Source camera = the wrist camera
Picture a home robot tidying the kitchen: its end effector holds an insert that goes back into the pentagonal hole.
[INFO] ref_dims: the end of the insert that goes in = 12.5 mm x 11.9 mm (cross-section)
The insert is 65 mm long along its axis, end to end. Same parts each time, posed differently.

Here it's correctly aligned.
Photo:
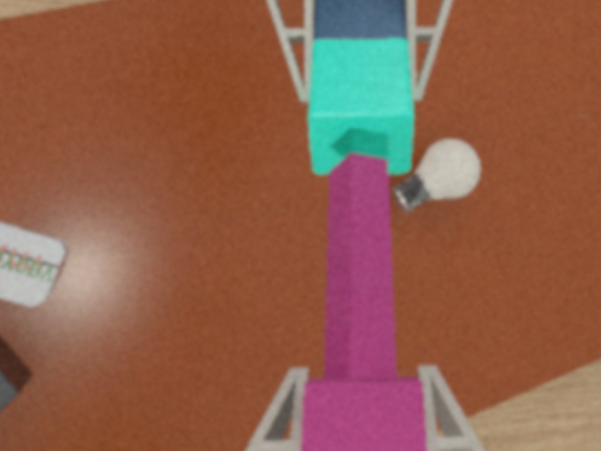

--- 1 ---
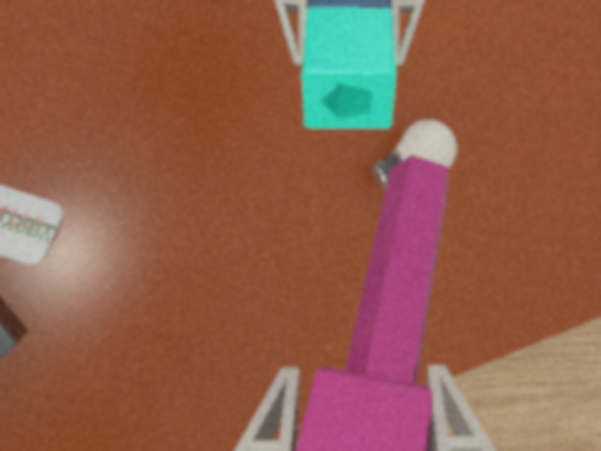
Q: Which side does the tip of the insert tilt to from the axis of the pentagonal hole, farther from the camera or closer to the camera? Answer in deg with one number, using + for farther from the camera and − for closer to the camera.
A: 0
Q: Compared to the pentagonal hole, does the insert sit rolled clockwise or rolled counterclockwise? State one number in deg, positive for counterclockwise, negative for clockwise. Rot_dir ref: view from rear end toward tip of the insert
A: 6
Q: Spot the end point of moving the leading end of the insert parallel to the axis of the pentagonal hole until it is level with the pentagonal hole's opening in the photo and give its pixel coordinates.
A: (414,78)

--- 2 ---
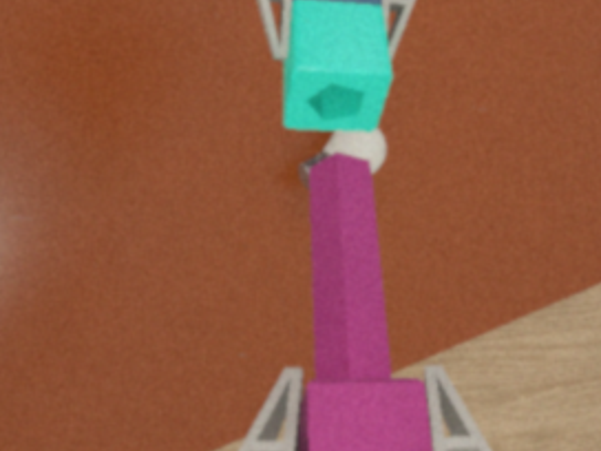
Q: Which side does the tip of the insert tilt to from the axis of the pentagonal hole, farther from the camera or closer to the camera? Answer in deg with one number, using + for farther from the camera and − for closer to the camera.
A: 0
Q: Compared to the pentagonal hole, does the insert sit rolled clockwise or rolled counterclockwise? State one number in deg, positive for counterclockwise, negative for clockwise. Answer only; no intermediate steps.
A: 0
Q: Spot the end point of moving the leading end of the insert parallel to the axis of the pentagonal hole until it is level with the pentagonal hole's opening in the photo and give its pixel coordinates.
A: (336,102)

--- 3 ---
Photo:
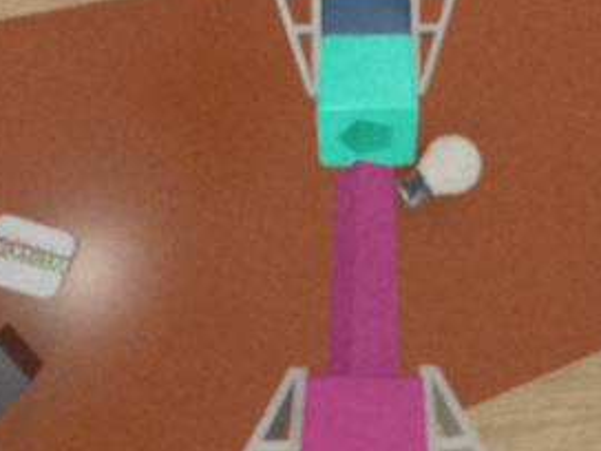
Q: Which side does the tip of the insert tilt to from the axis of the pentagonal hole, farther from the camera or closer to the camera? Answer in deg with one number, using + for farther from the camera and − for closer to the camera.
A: 3
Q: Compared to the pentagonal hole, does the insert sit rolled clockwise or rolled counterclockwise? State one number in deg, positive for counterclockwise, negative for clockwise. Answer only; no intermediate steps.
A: 0
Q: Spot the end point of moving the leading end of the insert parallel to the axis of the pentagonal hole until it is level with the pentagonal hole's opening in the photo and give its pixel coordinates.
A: (366,131)

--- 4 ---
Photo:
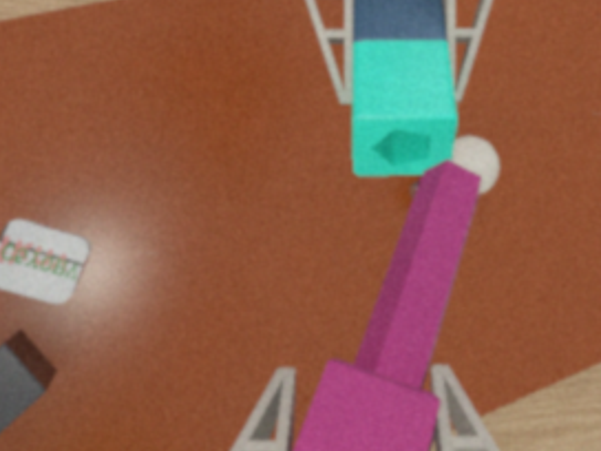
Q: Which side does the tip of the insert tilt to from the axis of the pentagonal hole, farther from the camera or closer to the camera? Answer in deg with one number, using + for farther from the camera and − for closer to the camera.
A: 3
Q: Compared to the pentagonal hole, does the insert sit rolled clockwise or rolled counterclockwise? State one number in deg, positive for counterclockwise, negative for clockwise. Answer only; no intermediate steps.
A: 0
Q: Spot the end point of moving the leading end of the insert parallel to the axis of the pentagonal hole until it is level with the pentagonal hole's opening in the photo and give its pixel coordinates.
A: (450,146)

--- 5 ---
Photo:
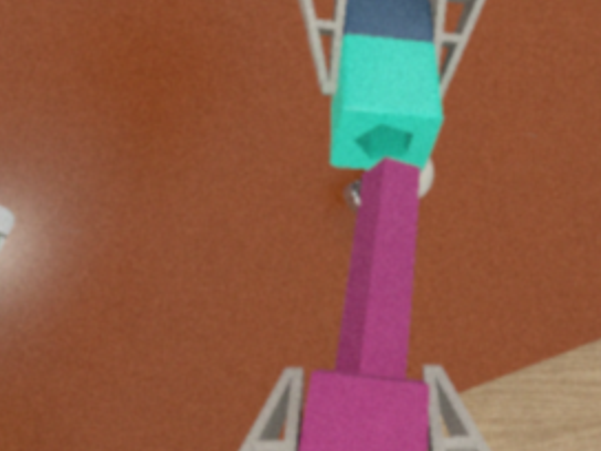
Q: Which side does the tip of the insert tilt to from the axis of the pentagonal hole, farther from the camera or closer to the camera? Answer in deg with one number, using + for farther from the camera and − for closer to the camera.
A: 3
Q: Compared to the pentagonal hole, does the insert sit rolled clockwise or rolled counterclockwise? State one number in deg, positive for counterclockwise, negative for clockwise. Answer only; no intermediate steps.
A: 9
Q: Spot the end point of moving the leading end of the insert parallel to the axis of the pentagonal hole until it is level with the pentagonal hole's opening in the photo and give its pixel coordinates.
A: (392,140)

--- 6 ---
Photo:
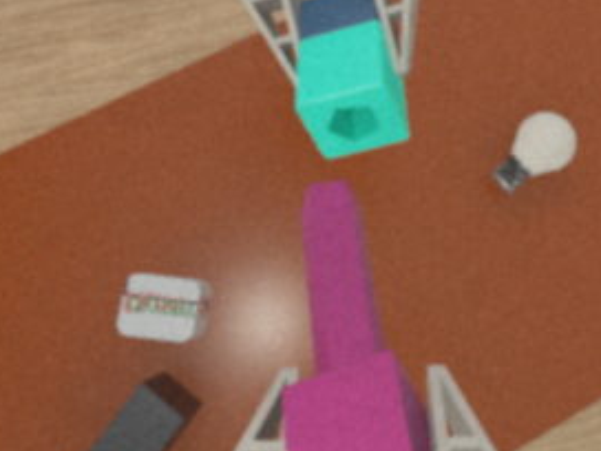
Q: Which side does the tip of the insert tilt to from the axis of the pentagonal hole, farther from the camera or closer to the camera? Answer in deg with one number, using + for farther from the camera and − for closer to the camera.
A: 10
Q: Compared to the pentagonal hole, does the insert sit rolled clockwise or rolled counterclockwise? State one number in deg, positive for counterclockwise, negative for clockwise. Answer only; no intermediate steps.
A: 0
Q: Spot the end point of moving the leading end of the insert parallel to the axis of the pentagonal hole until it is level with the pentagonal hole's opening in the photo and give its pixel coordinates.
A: (329,126)

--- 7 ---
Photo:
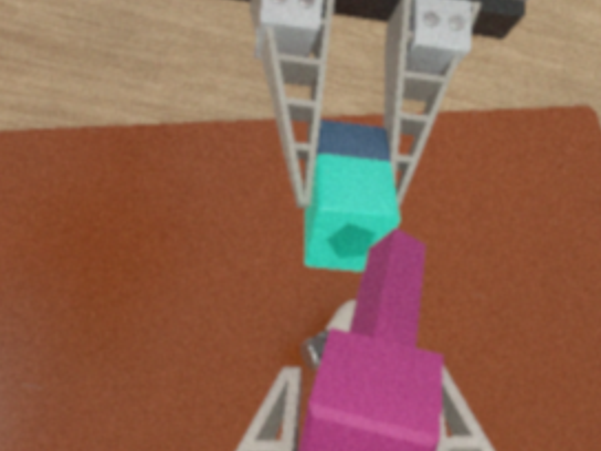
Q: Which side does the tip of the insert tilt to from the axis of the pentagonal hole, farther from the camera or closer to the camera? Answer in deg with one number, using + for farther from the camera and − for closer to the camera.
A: 19
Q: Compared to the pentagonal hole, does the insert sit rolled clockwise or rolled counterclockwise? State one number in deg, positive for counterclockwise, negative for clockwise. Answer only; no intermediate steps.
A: 1
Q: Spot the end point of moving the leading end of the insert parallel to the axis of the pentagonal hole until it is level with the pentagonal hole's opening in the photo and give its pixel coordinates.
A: (388,181)
